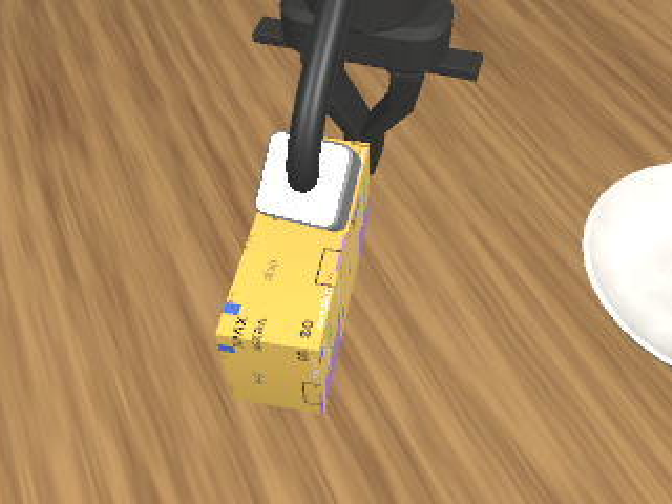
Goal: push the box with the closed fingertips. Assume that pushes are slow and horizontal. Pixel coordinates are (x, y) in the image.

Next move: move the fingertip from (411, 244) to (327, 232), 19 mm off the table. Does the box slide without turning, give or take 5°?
No.

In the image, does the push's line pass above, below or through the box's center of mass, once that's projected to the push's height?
Above it

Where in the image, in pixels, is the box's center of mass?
(303, 267)
